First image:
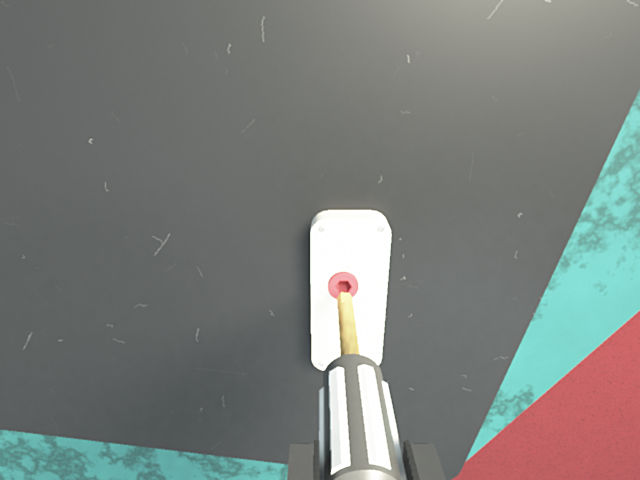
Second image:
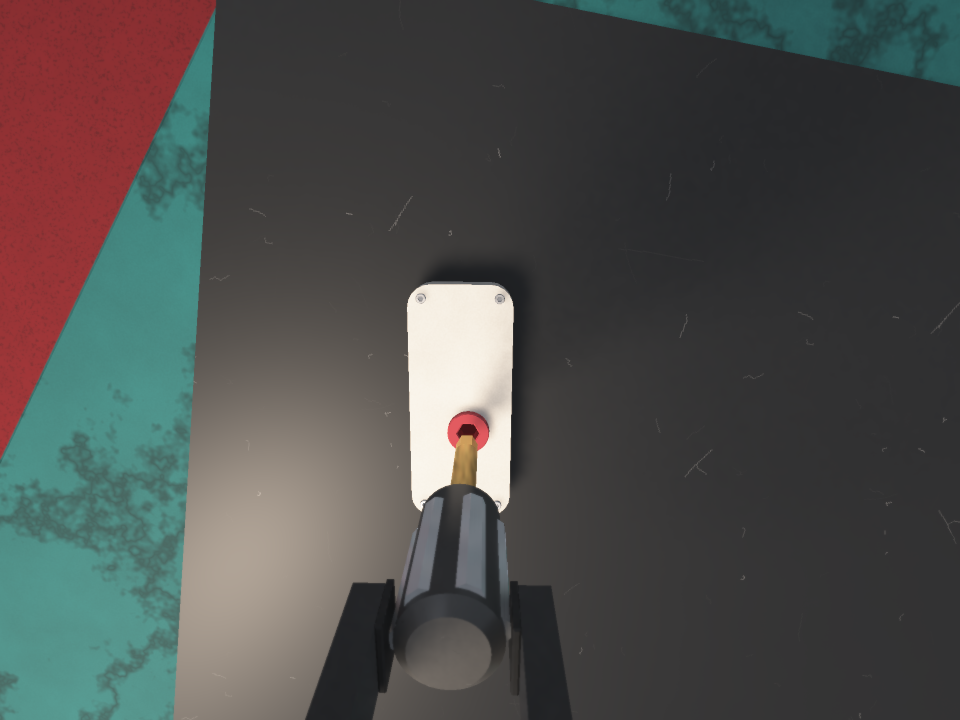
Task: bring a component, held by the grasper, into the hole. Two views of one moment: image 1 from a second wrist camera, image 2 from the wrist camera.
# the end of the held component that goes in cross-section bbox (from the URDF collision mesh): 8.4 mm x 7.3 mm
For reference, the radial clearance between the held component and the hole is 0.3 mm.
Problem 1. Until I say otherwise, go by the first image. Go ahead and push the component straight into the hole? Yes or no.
Yes. It's lined up and straight, so push it straight in.

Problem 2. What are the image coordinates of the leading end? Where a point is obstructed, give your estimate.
(344, 298)

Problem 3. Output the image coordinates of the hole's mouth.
(343, 287)

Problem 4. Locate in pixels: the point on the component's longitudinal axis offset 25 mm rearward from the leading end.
(347, 327)

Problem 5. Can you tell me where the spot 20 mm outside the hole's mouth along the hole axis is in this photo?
(345, 308)

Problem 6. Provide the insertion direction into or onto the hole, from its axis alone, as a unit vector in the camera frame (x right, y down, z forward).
[0.00, -0.40, 0.92]

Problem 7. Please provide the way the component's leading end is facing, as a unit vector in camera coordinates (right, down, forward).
[0.00, -0.40, 0.91]

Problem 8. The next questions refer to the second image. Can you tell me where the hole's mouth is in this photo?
(468, 433)

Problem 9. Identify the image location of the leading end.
(467, 443)

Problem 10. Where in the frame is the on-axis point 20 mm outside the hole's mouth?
(466, 453)

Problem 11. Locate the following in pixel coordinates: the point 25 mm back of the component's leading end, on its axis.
(464, 471)

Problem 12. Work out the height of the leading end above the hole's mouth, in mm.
10.9

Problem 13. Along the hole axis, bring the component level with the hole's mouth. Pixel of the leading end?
(468, 433)

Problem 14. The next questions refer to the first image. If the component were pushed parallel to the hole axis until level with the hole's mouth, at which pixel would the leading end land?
(343, 287)
